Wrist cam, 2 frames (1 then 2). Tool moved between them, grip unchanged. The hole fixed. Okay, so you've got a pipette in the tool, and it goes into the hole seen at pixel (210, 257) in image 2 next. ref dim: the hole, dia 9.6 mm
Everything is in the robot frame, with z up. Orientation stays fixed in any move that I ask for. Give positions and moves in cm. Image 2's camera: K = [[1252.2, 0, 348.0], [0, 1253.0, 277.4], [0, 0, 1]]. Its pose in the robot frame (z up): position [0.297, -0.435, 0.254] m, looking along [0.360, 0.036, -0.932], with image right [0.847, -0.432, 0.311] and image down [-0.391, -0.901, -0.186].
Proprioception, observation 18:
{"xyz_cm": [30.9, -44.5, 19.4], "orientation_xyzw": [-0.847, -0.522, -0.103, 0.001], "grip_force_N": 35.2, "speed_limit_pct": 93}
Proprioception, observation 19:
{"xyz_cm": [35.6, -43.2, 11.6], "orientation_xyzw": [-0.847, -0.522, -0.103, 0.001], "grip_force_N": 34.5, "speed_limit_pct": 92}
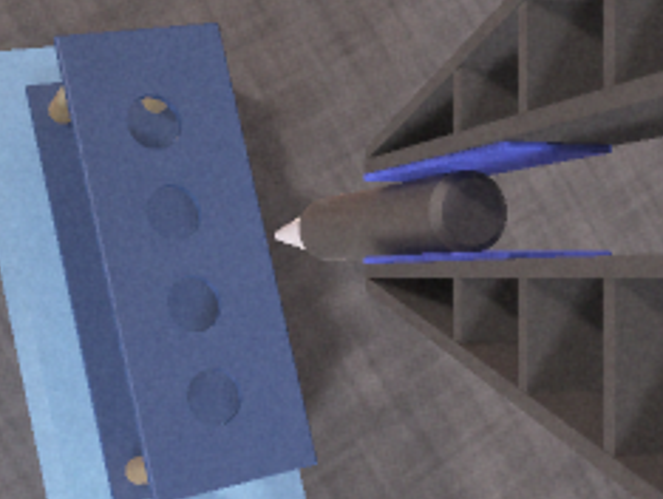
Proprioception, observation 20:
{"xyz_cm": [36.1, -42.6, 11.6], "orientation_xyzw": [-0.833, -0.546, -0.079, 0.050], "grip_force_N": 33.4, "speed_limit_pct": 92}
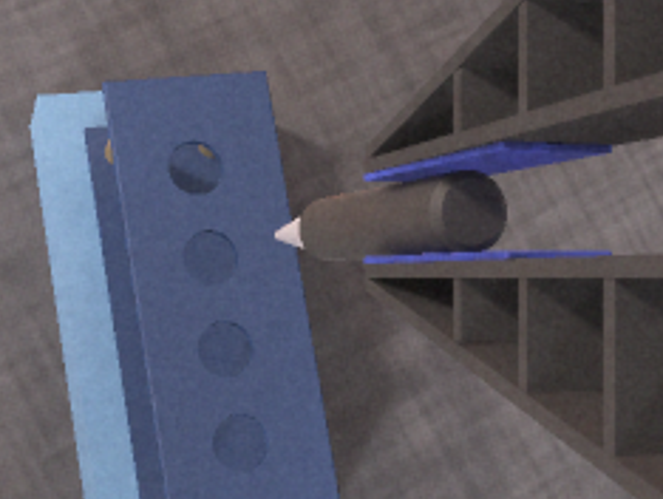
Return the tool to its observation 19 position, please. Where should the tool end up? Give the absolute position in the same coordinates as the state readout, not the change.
[35.6, -43.2, 11.6]
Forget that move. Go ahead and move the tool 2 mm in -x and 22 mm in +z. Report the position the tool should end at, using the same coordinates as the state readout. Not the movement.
[35.9, -42.6, 13.8]
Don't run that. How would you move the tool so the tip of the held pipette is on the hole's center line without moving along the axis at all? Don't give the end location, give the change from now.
[-0.9, 0.2, 0.0]
